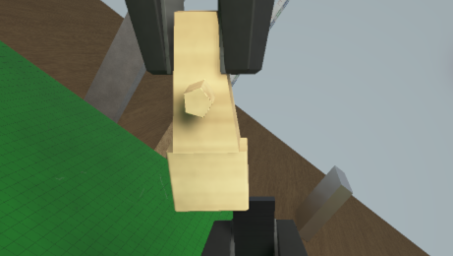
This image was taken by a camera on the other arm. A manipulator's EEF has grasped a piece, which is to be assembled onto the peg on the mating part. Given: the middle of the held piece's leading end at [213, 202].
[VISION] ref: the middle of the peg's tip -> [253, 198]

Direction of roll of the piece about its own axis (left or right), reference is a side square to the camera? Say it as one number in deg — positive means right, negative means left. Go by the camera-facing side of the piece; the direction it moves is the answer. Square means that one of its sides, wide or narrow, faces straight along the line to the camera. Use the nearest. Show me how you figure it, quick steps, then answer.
Across its leading end, its midline runs from [177, 203] to [248, 202]
Square to the camera, that would run from [177, 205] to [248, 200]
So it's rolled about 7° left
=> -7
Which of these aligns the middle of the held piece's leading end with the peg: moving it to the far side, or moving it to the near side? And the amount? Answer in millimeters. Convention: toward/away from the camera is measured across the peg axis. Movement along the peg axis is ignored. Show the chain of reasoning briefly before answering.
Leading end at [213, 202], peg at [253, 198]
Gap along the axis ≈ 1.0 mm
Pushed straight on, it lands at [213, 206]
Its miss has a component of 6.3 px to the near side
Scale that way ≈ 2.18 px/mm
Offset = 6.3 / 2.18 = 2.9 mm
=> 2.9 mm to the far side
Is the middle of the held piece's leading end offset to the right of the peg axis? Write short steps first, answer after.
Leading end at [213, 202], peg at [253, 198]
Gap along the axis ≈ 1.0 mm
Pushed straight on, it lands at [213, 206]
Its miss has a component of 40.6 px left
Scale that way ≈ 4.48 px/mm
Offset = 40.6 / 4.48 = 9.1 mm
=> no
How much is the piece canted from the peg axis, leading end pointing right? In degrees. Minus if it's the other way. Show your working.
Leading end at [213, 202]
30 mm back along its center line: [200, 52]
If it were straight, that would be at [201, 52]
The difference has a component of 0.9 px left
At about 5.74 px/mm, that's 0.9 / 5.74 = 0.2 mm
Its back end leans asin(0.2 / 30) = 0° that way
=> 0
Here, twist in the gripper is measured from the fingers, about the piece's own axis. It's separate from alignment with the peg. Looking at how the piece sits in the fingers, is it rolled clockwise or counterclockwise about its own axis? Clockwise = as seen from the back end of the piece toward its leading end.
counterclockwise
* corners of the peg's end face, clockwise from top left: [232, 196], [274, 196], [275, 200], [232, 201]
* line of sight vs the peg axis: 62°
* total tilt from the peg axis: 0°
